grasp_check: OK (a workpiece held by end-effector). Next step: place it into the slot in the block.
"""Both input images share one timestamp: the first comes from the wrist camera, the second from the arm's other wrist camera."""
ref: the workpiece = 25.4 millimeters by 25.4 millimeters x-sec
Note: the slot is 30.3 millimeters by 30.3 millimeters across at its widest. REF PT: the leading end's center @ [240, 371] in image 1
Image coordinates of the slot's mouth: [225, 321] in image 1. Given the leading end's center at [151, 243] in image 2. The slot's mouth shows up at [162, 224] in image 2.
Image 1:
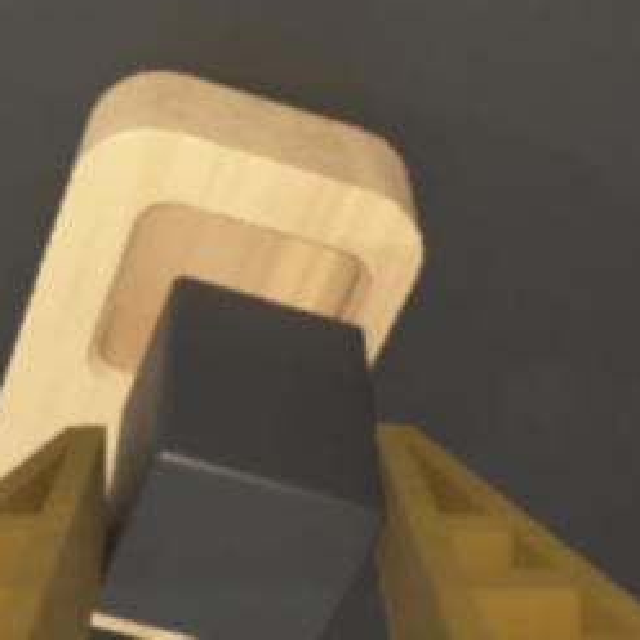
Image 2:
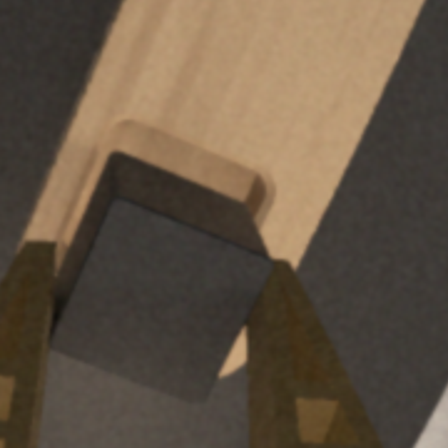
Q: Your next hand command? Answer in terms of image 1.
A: Shift the workpiece 2 mm left. Then push it straight in.
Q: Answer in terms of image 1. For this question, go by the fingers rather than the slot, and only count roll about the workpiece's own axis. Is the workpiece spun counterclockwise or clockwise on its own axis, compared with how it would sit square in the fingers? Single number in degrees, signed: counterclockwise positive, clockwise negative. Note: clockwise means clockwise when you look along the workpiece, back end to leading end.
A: -19
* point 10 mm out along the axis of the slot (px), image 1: [222, 374]
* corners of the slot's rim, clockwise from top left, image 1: [152, 203], [369, 267], [291, 427], [89, 371]
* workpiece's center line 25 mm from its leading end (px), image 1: [234, 541]
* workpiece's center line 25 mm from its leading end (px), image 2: [159, 297]
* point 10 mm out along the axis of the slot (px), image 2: [165, 242]
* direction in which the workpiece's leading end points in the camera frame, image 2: [0.05, -0.32, 0.95]
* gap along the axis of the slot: 10 mm
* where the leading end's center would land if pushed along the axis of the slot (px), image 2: [149, 225]
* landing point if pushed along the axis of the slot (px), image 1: [242, 319]
